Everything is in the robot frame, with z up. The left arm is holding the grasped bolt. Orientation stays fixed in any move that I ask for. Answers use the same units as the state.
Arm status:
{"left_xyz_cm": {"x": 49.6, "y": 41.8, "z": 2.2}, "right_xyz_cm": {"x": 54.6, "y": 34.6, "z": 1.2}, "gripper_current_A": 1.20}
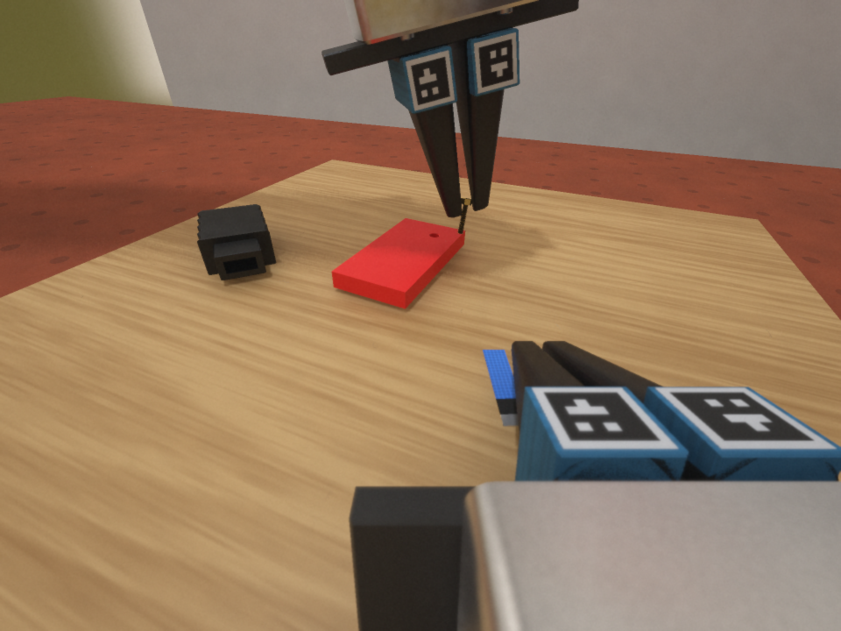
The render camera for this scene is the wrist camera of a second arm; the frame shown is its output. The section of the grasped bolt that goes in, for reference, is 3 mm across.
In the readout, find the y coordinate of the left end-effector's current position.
41.8
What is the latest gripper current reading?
1.20 A
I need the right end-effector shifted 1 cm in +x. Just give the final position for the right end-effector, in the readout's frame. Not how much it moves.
{"x": 55.6, "y": 34.6, "z": 1.2}
